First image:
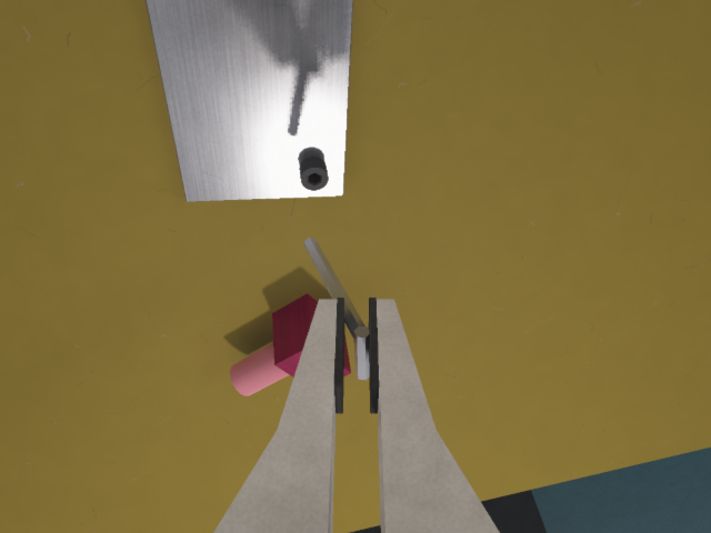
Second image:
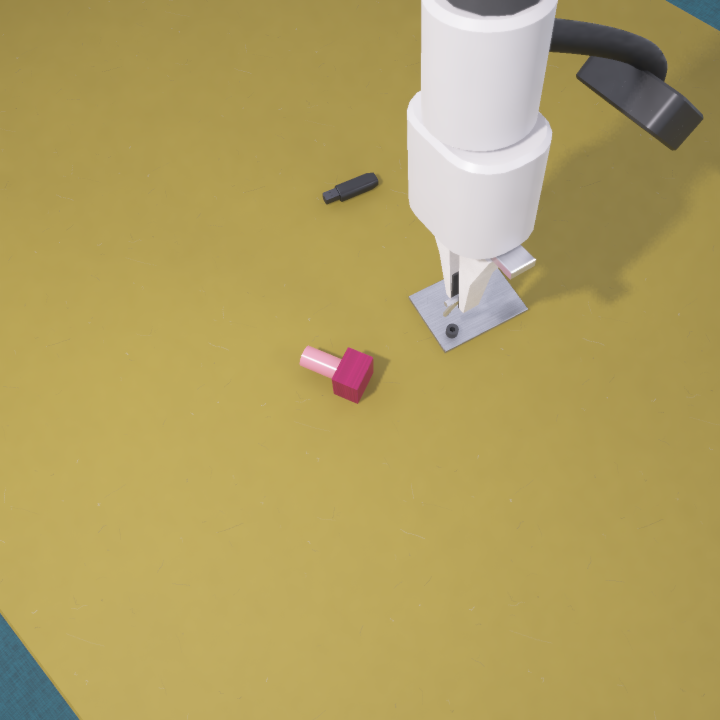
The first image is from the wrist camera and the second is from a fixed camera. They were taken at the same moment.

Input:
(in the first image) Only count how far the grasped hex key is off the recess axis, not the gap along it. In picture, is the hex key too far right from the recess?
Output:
No

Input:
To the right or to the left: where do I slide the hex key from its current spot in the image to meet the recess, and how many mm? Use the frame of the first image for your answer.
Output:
To the right, 4.1 mm

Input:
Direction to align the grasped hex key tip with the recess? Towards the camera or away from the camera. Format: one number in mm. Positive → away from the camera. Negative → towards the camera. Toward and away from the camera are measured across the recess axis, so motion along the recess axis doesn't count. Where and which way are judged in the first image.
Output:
-6.1

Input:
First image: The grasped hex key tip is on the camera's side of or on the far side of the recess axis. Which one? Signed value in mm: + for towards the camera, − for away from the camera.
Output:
-6.1

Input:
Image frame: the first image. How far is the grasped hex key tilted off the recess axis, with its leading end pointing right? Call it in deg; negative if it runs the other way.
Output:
-14

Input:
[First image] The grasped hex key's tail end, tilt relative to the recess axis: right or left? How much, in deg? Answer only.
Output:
14° right

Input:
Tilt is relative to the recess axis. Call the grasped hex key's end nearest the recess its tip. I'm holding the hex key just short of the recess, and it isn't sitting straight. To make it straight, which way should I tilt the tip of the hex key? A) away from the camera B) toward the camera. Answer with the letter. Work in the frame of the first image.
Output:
B

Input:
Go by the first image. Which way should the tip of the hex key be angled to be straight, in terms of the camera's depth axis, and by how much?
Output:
Toward the camera, 4°

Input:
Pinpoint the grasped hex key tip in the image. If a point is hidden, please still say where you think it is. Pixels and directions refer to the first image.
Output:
(309, 242)

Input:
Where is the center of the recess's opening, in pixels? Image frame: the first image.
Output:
(314, 179)

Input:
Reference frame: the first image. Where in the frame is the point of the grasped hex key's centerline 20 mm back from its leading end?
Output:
(333, 284)

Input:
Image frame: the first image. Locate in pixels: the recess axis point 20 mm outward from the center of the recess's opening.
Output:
(320, 220)

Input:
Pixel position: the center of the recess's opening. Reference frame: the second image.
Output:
(452, 329)

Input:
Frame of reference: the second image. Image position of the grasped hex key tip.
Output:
(445, 314)

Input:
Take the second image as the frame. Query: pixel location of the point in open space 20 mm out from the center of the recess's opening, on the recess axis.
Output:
(455, 316)

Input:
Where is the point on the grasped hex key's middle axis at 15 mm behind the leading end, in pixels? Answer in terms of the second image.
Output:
(451, 307)

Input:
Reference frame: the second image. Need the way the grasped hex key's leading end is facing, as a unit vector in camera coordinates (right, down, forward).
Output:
[-0.17, 0.25, 0.95]

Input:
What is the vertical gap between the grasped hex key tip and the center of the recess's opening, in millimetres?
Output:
22.4

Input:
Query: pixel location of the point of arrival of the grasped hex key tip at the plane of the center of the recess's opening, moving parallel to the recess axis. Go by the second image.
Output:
(442, 329)

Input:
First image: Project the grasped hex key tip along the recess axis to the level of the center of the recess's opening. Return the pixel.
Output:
(304, 196)
